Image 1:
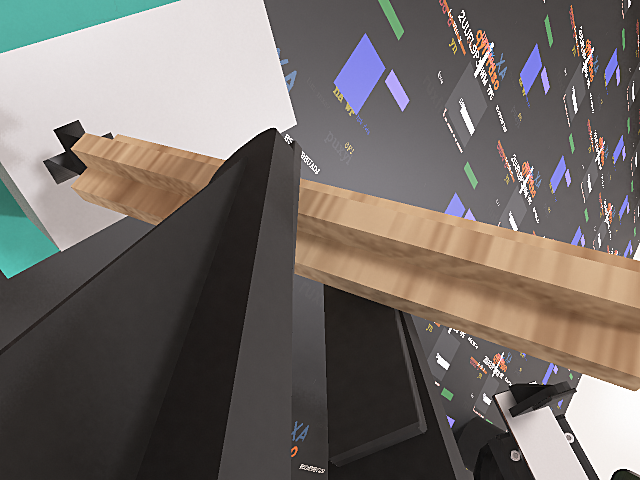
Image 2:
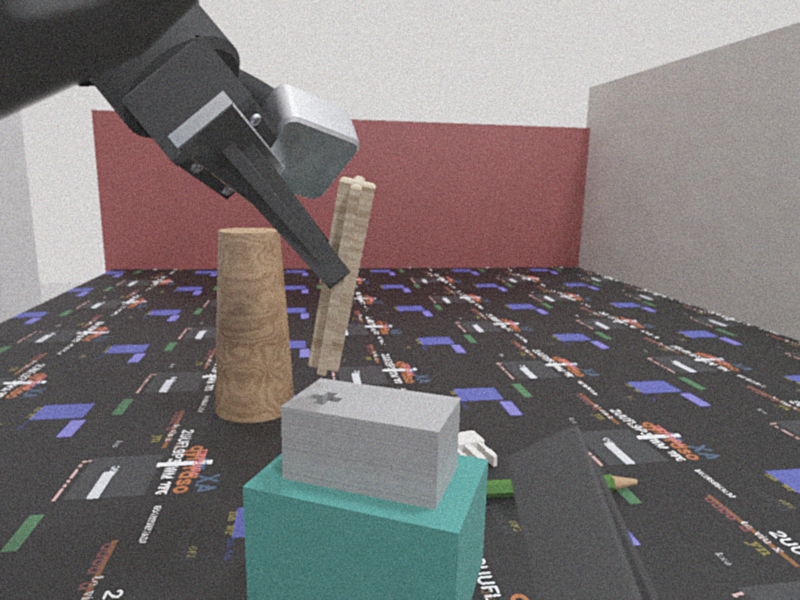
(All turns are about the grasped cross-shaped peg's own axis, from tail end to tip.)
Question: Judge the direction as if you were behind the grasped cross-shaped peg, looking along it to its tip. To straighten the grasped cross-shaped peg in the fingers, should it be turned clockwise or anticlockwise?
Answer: Clockwise

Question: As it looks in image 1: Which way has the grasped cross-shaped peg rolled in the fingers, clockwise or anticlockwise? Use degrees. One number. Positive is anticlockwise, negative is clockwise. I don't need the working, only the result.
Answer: 7

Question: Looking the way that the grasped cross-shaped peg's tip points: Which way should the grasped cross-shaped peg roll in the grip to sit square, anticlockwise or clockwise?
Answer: Clockwise

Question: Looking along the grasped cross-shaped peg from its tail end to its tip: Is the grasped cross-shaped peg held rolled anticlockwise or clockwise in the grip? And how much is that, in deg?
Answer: 7° anticlockwise
